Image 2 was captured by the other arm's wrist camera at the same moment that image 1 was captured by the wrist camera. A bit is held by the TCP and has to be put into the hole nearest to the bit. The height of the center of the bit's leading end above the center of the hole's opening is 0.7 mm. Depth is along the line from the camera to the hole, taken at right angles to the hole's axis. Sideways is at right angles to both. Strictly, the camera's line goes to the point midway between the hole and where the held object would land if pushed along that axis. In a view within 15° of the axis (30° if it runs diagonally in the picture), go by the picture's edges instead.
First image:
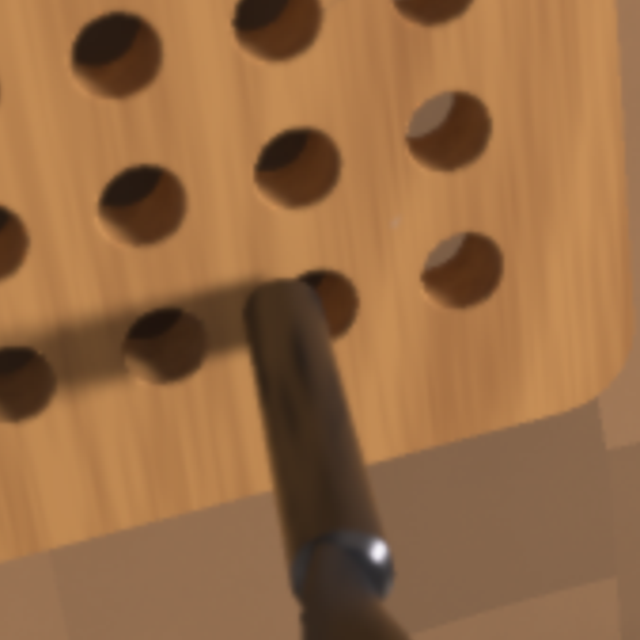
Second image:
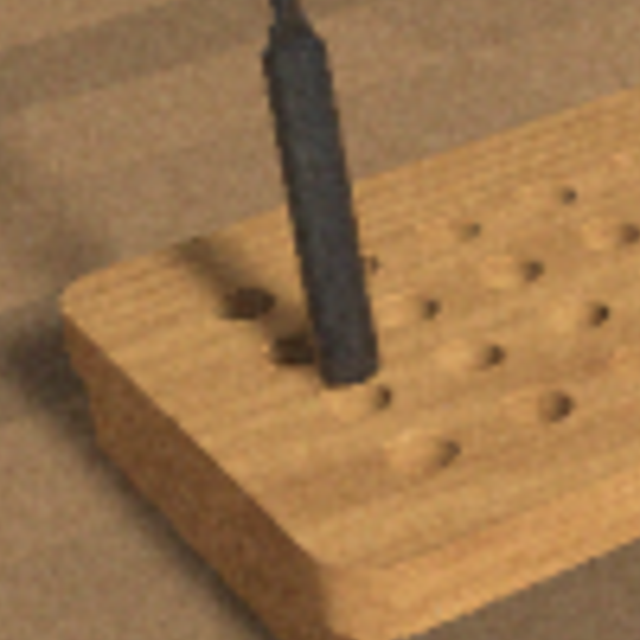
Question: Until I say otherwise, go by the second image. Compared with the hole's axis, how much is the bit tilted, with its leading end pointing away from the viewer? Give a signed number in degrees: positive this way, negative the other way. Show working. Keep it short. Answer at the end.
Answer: Leading end at (350, 377)
30 mm back along its center line: (301, 94)
If it were straight, that would be at (312, 110)
The difference has a component of 22.0 px away from the viewer
At about 3.9 px/mm, that's 22.0 / 3.9 = 5.6 mm
Its back end leans asin(5.6 / 30) = 11° that way, so its leading end points toward the viewer
So: -11
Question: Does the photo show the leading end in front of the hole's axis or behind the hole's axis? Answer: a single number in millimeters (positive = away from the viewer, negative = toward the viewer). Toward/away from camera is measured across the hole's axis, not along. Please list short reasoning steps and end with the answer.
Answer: The second image: leading end at (350, 377), hole at (356, 398)
The first image: leading end at (281, 310), hole at (315, 309)
Let g be the gap along the axis, d the offset away from the second image's camera, and s the offset to the right in the second image
s ≈ -0.2 mm
In the second image it looks 2.2 mm out along the axis: 0.87 g + 0.5 d = 2.2
In the first image it looks -1.4 mm out along the axis: 0.56 g - 0.6 d - 0.57 s = -1.4
Solving: g = 0.7 mm, d = 3.2 mm
So: 3.2
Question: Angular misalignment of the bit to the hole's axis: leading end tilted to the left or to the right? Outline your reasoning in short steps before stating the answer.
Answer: Leading end at (350, 377)
30 mm back along its center line: (301, 94)
If it were straight, that would be at (312, 110)
The difference has a component of 9.2 px to the left
At about 10.15 px/mm, that's 9.2 / 10.15 = 0.9 mm
Its back end leans asin(0.9 / 30) = 2° that way, so its leading end points to the right
So: Right
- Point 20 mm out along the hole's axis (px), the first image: (401, 443)
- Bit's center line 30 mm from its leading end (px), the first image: (331, 528)
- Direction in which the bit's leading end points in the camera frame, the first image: [0.00, -0.29, 0.96]
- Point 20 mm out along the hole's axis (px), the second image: (331, 222)
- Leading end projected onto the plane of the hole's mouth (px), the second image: (351, 382)
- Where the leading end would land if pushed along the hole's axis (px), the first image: (279, 306)
